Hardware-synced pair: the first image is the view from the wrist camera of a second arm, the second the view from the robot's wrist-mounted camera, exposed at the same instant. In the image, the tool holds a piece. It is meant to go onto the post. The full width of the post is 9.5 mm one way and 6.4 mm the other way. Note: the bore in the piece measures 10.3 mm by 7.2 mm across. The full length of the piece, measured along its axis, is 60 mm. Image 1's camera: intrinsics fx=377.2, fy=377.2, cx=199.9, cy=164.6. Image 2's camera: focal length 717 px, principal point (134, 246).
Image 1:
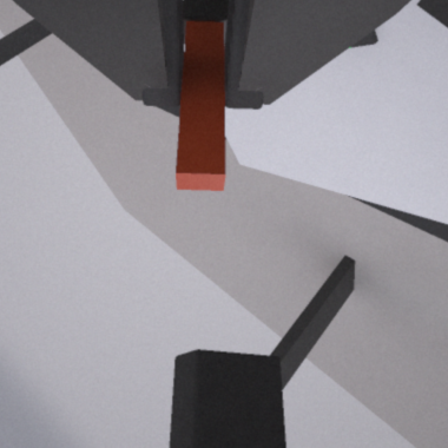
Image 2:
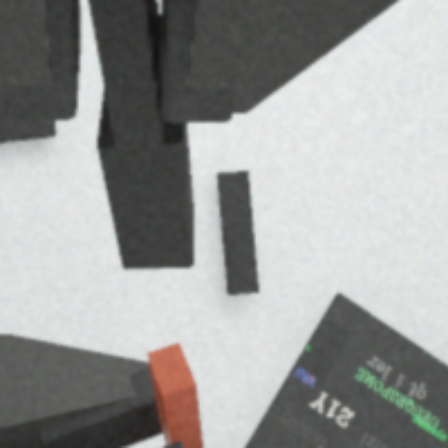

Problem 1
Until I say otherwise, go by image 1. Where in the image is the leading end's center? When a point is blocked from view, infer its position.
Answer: (225, 355)
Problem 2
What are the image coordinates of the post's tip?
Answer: (200, 182)
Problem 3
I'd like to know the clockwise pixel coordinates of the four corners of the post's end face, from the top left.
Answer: (175, 173), (225, 174), (223, 191), (176, 189)
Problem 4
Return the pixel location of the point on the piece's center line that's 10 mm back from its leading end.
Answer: (225, 433)
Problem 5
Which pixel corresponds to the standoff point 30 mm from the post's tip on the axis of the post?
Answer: (195, 352)
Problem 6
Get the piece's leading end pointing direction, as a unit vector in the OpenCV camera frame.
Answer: [0.04, -0.84, 0.54]
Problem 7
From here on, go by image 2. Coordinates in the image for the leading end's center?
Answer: (159, 235)
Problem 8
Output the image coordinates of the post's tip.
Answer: (171, 368)
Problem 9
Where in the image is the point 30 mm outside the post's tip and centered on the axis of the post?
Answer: (154, 262)
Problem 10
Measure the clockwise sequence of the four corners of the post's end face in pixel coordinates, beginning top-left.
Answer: (146, 352), (179, 341), (197, 384), (162, 395)
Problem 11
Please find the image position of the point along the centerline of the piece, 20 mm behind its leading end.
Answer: (145, 136)
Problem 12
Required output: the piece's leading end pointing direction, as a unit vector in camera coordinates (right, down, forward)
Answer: [0.12, 0.64, 0.76]
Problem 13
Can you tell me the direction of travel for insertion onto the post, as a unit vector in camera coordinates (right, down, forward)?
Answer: [0.12, 0.65, 0.75]
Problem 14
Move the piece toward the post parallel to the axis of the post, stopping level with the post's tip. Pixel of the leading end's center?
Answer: (174, 342)
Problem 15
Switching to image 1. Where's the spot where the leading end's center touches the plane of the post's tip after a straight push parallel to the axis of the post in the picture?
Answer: (224, 188)
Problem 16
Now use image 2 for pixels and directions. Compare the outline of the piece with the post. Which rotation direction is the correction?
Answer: Counterclockwise
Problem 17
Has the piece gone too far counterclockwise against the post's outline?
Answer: No
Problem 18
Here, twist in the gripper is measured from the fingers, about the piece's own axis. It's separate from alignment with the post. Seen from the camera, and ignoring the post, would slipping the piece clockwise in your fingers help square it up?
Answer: No
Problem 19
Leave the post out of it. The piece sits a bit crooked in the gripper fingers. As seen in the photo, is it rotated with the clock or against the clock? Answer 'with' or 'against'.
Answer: with
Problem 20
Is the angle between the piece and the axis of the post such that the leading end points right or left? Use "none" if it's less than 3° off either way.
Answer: none
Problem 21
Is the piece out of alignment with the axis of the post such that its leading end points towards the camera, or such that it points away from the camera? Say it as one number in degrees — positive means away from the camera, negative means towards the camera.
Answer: 1
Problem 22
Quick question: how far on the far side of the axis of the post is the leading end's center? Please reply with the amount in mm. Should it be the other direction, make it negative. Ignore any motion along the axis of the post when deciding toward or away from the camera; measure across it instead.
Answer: 5.2
